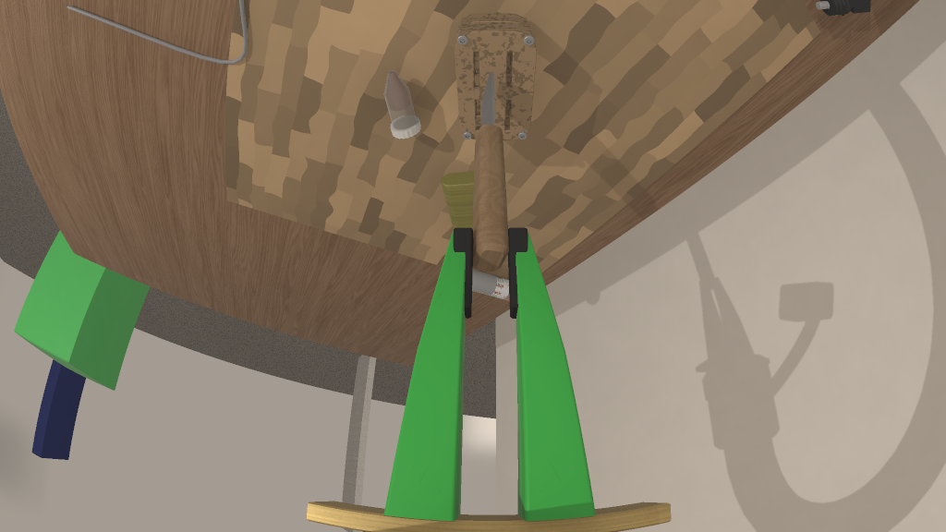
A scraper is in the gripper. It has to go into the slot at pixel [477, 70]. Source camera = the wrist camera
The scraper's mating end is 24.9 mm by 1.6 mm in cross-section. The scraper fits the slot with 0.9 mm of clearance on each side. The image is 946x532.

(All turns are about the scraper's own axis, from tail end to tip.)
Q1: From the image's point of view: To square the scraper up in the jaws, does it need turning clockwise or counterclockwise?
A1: counterclockwise
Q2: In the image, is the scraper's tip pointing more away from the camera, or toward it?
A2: away
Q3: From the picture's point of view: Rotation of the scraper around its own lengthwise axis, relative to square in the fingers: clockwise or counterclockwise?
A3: clockwise
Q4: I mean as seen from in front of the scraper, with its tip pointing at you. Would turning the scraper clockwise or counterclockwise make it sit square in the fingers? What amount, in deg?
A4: clockwise, 13.8°
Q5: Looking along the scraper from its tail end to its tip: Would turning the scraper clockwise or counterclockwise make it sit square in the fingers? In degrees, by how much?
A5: counterclockwise, 13.8°
